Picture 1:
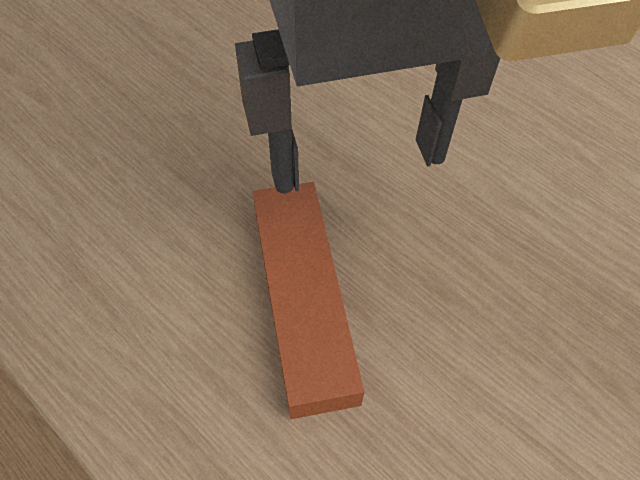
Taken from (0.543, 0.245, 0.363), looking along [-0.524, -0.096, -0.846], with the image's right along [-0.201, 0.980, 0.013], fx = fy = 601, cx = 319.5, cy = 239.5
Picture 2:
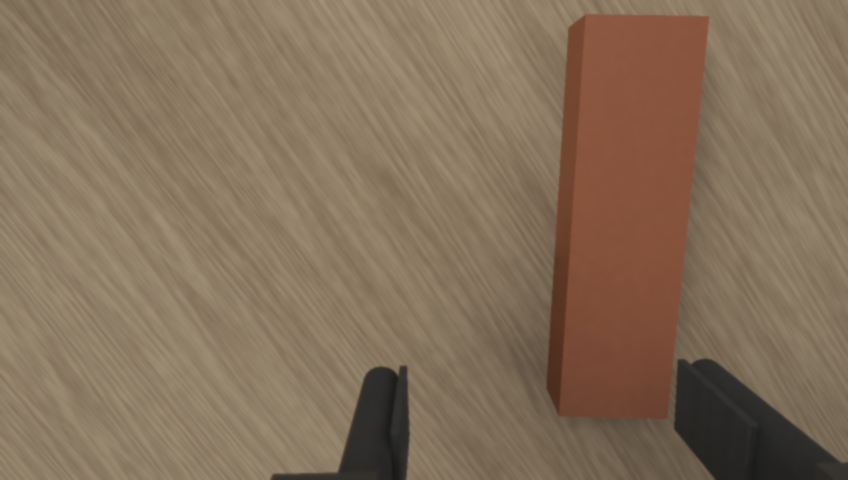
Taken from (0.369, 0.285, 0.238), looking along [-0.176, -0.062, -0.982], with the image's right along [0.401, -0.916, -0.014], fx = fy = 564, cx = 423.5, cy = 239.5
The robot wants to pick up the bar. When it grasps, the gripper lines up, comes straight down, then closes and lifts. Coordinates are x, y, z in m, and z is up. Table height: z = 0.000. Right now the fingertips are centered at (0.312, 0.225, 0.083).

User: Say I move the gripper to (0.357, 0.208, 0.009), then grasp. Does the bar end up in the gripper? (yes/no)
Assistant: yes

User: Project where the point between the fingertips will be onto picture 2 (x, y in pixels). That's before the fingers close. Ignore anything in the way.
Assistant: (592, 237)

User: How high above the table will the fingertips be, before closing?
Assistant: 0.009 m
